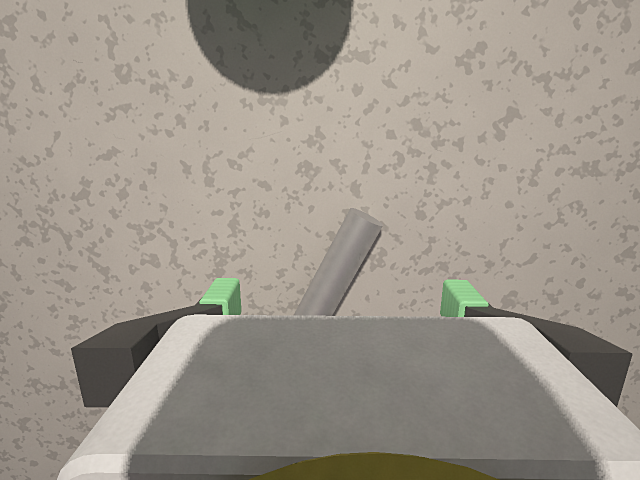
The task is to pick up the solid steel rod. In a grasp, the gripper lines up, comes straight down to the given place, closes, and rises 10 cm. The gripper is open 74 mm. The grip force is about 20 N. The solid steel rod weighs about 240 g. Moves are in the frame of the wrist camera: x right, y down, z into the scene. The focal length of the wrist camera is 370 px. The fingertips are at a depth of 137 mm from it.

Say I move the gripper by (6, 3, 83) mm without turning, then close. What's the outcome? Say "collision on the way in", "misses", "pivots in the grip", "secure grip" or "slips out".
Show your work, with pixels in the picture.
Open fingertips: (280, 280) and (404, 281)
Their height above the table: 7 mm
Way in: clear.
The fingers overlap it by 13 mm from their tips.
Width at the pads: 26 mm
Once gripped, the pads press on it about 5° from head-on.
Weight: about 240 g
Center of mass: (328, 285), 2 mm horizontally from the middle of where it's gripped
The pads can hold that.
Answer: secure grip

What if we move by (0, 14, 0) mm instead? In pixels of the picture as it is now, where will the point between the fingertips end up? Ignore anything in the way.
(340, 334)

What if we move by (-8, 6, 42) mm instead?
(319, 296)
